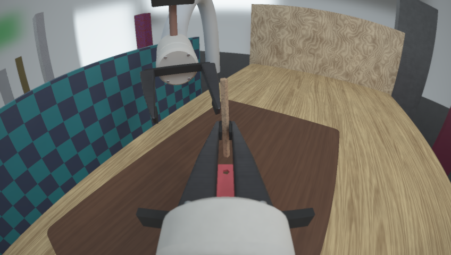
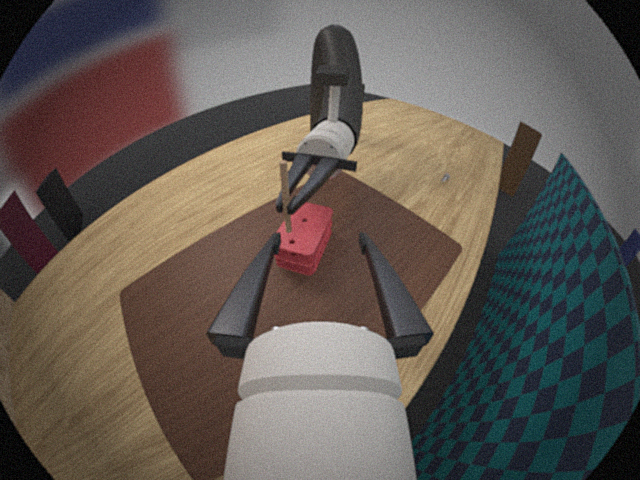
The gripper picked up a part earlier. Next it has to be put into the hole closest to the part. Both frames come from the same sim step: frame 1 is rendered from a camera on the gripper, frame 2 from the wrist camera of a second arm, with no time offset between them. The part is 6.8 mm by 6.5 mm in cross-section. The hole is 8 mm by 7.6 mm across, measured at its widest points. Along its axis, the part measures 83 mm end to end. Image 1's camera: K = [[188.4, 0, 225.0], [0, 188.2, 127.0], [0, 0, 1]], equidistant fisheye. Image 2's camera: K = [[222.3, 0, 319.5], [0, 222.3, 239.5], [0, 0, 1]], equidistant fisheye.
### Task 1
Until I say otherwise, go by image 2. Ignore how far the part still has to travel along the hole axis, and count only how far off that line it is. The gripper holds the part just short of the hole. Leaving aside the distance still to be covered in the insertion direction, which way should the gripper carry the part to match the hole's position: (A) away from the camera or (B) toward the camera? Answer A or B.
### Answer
A
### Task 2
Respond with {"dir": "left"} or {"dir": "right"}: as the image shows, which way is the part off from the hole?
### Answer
{"dir": "left"}
